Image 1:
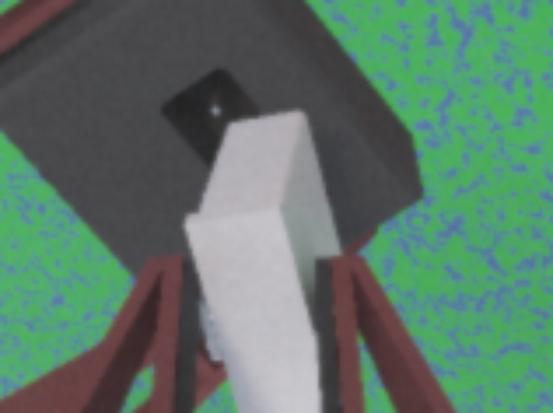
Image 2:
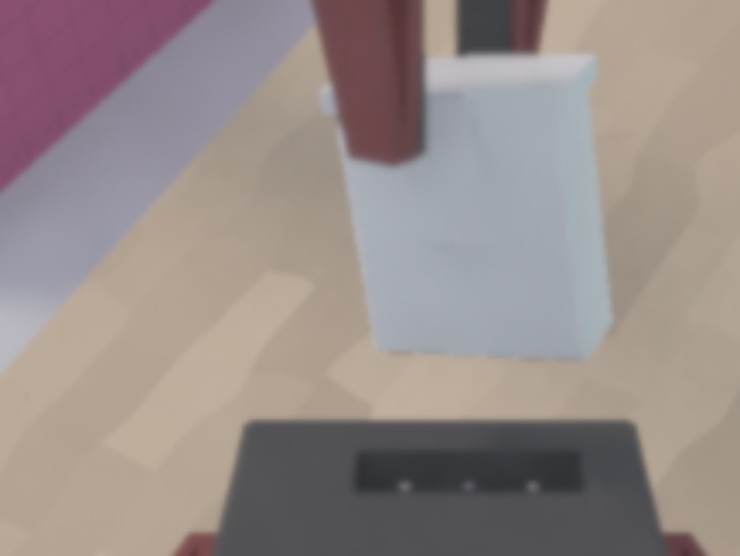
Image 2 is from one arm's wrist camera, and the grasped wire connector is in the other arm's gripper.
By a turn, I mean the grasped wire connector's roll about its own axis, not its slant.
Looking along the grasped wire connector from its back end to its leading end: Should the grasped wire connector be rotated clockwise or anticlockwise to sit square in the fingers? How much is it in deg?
clockwise, 14 deg
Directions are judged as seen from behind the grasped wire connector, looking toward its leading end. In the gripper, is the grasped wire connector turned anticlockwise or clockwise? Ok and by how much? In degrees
anticlockwise, 14 deg
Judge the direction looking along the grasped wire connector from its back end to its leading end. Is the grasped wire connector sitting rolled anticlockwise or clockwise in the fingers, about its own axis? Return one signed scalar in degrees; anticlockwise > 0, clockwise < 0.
14
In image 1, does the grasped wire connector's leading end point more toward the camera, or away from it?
away
